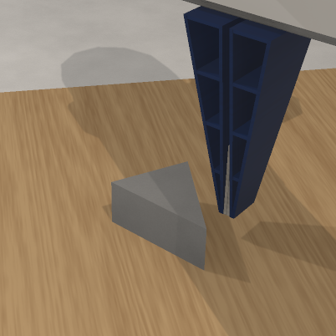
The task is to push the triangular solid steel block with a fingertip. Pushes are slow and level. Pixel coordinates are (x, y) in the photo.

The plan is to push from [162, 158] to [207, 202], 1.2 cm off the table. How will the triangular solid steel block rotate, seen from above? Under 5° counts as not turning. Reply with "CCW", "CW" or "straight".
CW
